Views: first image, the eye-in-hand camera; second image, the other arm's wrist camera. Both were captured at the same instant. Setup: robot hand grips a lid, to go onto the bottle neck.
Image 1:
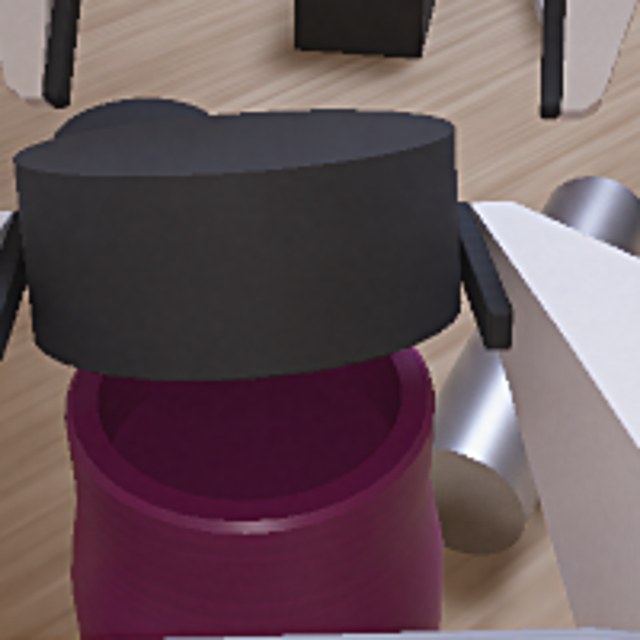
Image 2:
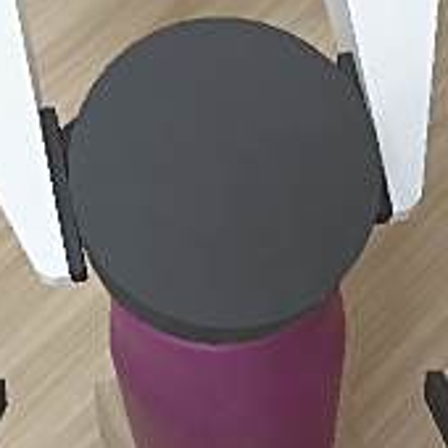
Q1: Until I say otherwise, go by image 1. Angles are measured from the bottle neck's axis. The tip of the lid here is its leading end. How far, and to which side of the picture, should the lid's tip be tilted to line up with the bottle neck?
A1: 2° to the left
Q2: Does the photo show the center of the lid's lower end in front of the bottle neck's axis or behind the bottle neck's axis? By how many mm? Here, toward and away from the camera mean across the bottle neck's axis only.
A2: 0.1 mm in front
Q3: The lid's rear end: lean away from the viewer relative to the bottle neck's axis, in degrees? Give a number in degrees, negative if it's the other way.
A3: 24
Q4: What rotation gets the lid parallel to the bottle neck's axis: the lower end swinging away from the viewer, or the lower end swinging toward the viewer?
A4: away
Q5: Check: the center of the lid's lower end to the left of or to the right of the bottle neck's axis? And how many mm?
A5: 0.2 mm right
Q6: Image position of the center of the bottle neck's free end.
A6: (249, 388)
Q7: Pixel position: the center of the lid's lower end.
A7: (248, 315)
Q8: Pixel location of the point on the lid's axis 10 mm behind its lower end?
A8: (241, 221)
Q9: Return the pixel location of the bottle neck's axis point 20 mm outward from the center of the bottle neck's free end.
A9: (242, 239)
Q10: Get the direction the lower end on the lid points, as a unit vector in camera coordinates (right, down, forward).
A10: [0.07, 0.97, 0.24]
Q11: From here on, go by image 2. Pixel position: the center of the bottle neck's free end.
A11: (221, 244)
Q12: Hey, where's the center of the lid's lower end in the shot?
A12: (217, 205)
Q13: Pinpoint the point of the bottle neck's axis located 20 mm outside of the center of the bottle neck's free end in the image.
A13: (216, 164)
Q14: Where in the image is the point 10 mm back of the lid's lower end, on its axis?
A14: (222, 188)
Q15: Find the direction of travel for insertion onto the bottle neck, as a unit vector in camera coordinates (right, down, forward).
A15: [0.02, 0.43, 0.90]
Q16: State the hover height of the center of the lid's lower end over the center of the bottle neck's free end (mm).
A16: 10.2
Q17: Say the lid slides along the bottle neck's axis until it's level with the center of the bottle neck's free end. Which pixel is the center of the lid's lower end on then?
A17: (220, 244)
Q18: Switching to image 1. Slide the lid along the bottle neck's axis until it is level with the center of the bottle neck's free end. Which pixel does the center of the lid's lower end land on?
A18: (251, 389)
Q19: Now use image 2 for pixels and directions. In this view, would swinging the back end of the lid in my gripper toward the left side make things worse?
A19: No
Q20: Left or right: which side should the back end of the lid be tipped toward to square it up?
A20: Left
